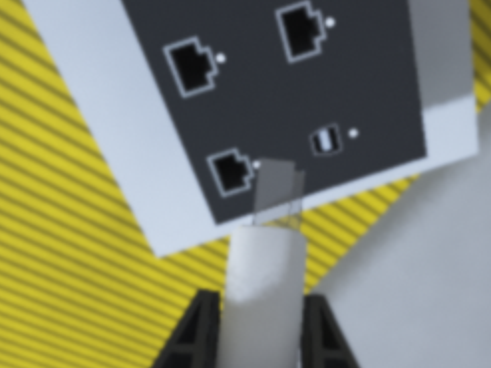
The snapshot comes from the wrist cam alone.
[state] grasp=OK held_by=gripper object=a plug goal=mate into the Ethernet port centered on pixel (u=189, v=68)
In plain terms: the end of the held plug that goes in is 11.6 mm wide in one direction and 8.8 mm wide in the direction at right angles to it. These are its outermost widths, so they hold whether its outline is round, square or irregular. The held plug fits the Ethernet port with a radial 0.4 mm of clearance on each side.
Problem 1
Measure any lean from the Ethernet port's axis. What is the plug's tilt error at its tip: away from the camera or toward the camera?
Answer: The tip is off by 29° toward the camera.
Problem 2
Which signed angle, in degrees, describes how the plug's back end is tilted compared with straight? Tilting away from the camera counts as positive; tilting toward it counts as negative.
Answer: +29°
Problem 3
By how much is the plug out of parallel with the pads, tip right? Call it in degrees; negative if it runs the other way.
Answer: 3
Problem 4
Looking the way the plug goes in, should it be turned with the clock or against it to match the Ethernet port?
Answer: Against it
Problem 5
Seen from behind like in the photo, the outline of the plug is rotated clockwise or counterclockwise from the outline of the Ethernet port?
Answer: clockwise
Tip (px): [275, 175]
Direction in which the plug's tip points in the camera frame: [0.07, -0.94, 0.35]
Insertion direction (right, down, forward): [-0.20, -0.63, 0.75]
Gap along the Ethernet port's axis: 62 mm
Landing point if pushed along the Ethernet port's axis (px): [238, 62]
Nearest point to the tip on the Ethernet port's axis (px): [208, 184]
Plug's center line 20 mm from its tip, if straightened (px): [294, 232]
